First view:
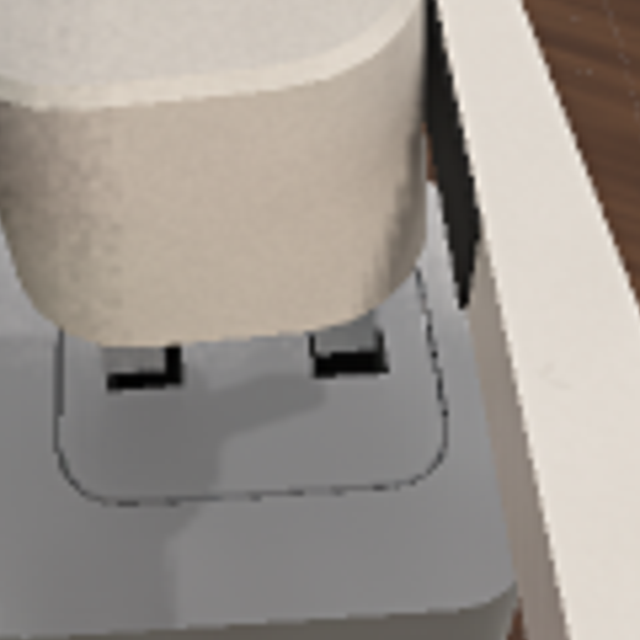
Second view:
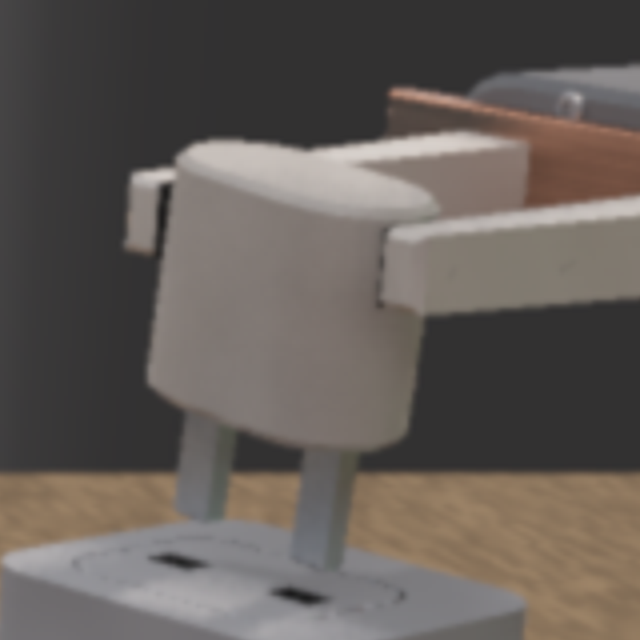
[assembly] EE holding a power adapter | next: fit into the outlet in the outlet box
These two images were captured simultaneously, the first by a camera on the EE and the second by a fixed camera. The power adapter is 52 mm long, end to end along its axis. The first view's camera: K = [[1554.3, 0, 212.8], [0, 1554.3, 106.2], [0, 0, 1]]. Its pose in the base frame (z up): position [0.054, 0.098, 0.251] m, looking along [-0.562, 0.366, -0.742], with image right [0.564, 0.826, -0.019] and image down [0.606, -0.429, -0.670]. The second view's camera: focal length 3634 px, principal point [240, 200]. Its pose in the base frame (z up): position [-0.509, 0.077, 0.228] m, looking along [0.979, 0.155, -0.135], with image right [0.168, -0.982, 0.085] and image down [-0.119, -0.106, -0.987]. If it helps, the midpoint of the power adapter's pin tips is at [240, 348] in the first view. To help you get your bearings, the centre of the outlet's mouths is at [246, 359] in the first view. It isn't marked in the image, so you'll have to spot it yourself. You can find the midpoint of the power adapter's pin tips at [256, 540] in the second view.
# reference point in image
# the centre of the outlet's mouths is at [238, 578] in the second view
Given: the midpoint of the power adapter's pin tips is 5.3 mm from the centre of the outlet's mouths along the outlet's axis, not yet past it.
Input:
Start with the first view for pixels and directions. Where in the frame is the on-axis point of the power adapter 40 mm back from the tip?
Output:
[194, 82]
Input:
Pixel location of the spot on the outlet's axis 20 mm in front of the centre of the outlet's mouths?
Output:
[246, 247]
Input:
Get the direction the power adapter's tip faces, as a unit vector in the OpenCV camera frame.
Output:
[0.11, 0.68, 0.72]
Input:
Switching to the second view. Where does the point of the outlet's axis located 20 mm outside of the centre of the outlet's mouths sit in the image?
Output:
[250, 437]
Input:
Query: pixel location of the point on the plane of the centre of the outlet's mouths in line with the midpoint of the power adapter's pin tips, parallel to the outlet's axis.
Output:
[252, 577]
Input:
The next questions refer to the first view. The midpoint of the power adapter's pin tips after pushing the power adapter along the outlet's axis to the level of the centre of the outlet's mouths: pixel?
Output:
[240, 376]
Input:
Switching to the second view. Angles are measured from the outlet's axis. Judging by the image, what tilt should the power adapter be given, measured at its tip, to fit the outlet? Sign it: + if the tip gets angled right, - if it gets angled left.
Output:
2.9°
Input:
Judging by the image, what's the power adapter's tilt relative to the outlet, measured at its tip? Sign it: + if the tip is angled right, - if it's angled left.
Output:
-2.9°
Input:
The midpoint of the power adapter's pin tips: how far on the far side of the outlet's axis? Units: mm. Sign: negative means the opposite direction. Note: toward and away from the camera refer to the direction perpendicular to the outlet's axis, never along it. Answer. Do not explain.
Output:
1
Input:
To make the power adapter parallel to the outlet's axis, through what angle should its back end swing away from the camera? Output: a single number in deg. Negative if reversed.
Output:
4.6
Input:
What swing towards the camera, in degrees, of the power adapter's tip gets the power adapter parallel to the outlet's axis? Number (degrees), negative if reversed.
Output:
4.6
